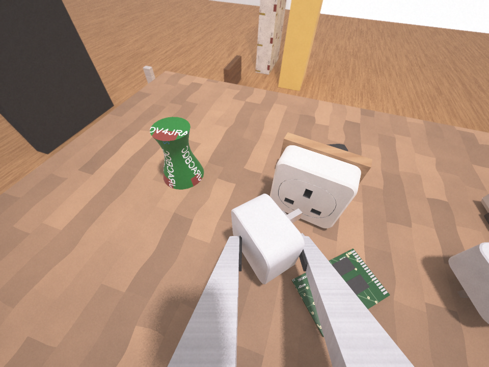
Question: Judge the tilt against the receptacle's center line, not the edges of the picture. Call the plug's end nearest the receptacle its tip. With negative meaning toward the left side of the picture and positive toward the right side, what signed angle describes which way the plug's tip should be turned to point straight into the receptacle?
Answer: -32°
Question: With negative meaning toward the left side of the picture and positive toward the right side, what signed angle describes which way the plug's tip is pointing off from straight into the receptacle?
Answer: +32°
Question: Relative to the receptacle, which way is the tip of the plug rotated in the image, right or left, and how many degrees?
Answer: Right, 32 degrees
